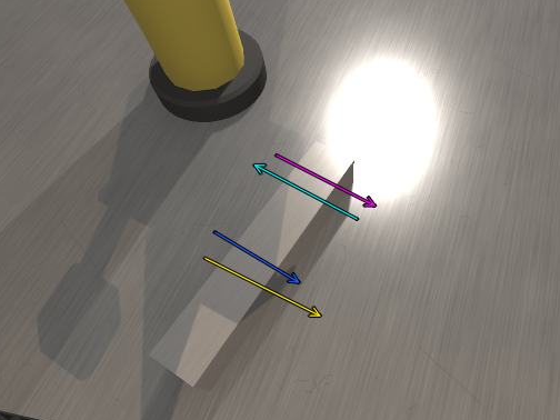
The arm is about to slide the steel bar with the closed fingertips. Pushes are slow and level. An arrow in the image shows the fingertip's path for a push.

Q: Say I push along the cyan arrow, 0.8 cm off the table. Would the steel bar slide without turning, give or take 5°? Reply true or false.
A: false
